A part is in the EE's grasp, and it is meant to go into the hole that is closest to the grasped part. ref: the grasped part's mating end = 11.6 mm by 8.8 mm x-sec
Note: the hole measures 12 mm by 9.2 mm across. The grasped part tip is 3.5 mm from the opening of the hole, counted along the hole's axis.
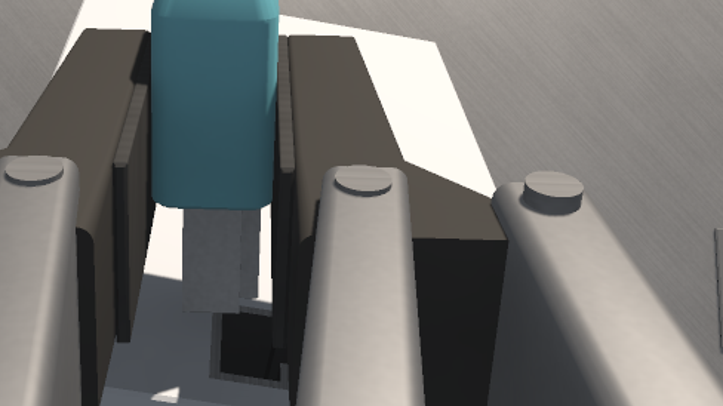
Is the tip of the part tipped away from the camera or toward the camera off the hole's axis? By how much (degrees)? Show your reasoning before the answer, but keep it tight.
If it were straight, the part would be seen about 56° from end-on
It's seen about 58° from end-on
Its back end leans 58 - 56 = 2° away from the camera, so its tip points toward the camera
So: 2° toward
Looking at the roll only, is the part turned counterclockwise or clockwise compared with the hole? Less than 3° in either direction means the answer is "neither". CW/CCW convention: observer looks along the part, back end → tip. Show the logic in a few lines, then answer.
Across its tip, its midline runs from (176, 285) to (249, 288)
Matched to the hole, that would run from (176, 286) to (249, 287)
So it's rolled about 1° clockwise
So: neither
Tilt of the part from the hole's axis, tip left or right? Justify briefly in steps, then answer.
Tip at (212, 286)
30 mm back along its center line: (216, 54)
If it were straight, that would be at (260, 63)
The difference has a component of 44.8 px left
At about 9.03 px/mm, that's 44.8 / 9.03 = 5.0 mm
Its back end leans asin(5.0 / 30) = 10° that way, so its tip points right
So: right
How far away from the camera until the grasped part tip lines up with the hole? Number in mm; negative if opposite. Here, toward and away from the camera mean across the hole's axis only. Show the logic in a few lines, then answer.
Tip at (212, 286), hole at (250, 343)
Gap along the axis ≈ 3.5 mm
Pushed straight in, it lands at (207, 310)
Its miss has a component of 23.3 px away from the camera
Scale that way ≈ 5.04 px/mm
Offset = 23.3 / 5.04 = 4.6 mm
So: -4.6
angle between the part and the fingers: 90°
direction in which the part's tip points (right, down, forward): [-0.02, 0.93, 0.36]
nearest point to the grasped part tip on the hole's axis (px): (255, 320)
